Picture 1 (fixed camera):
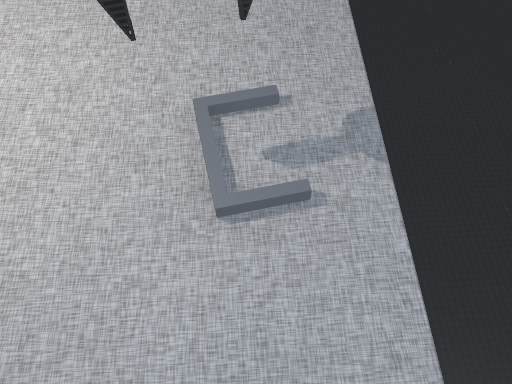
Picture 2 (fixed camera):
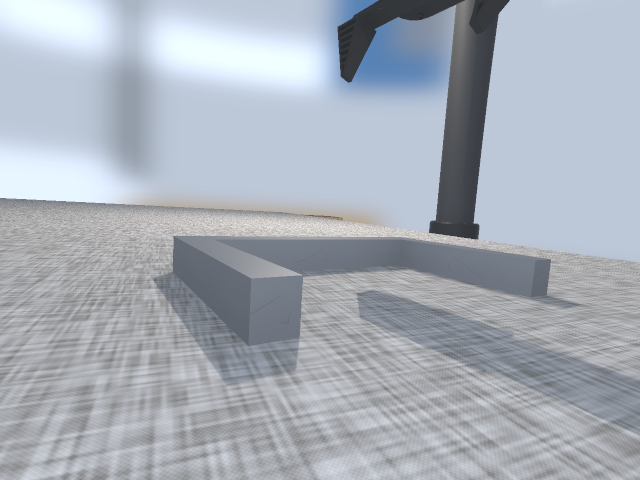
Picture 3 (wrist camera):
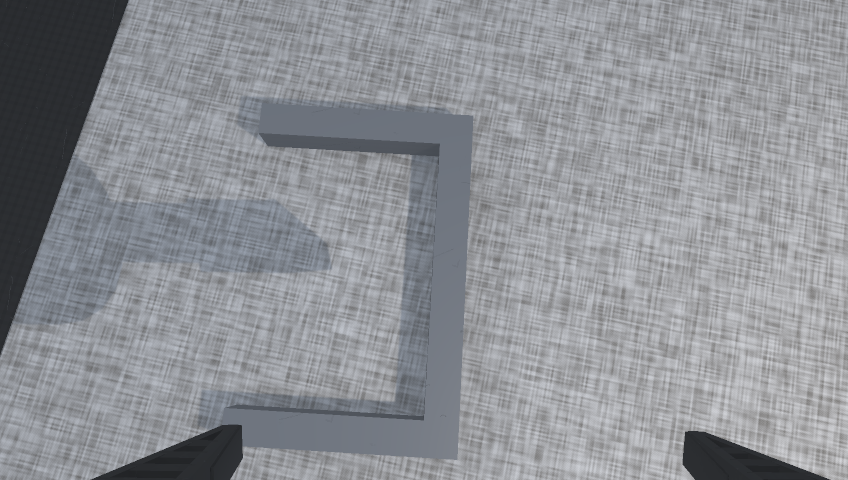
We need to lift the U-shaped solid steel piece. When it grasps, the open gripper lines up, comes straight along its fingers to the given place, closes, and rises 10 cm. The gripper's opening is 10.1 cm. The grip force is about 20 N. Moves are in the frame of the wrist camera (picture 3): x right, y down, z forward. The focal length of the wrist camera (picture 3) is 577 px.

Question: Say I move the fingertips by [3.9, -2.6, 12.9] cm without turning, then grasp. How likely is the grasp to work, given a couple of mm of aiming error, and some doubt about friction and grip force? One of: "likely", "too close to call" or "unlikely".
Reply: too close to call

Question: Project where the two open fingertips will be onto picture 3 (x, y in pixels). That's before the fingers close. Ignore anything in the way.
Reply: [417, 283] and [640, 286]

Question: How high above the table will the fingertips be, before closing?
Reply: 1.1 cm

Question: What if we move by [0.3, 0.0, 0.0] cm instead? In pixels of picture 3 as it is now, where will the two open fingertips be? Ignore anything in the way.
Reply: [254, 441] and [695, 447]

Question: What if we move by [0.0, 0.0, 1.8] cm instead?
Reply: [263, 417] and [652, 423]
